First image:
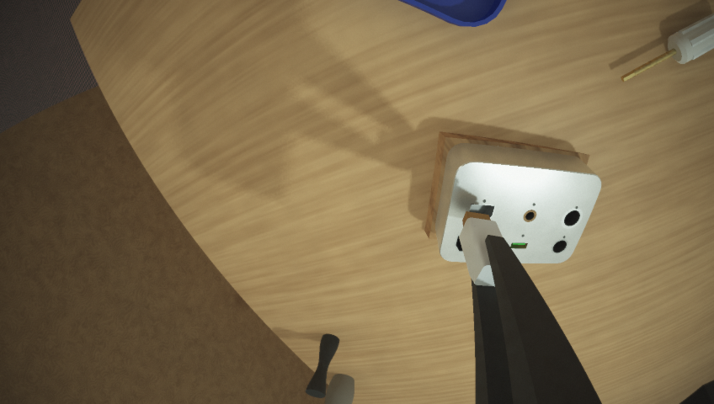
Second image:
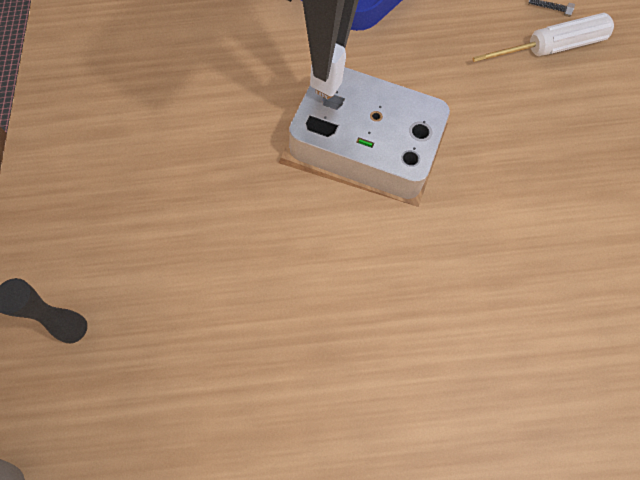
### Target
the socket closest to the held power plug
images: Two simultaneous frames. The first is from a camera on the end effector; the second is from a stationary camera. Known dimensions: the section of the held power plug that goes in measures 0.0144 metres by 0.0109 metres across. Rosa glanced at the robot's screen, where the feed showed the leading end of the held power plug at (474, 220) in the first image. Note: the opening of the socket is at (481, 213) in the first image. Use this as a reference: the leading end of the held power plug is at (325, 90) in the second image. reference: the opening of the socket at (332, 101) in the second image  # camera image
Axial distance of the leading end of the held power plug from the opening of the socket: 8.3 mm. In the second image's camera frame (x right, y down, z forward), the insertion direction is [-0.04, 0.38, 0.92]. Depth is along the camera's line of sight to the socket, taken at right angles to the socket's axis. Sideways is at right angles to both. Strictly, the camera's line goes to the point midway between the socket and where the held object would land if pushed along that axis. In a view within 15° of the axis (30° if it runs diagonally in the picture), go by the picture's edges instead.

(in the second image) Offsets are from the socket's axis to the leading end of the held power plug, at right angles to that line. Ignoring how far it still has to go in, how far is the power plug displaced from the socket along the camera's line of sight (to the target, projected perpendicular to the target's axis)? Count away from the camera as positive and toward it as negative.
+2.1 mm
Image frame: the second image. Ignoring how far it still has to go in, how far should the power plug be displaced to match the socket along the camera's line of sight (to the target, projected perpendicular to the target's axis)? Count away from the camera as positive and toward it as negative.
-2.1 mm
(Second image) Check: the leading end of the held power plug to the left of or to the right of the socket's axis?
Left
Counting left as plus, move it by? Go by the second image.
-6.2 mm
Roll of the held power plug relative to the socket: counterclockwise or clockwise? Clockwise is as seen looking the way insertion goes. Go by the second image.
Clockwise
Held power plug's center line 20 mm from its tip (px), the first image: (482, 243)
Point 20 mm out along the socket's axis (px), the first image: (489, 233)
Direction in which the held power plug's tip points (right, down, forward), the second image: [-0.06, 0.32, 0.95]
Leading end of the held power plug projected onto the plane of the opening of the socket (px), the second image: (324, 98)
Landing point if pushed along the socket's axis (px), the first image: (471, 212)
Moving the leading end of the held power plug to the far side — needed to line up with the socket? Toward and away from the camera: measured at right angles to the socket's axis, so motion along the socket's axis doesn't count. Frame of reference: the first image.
Yes
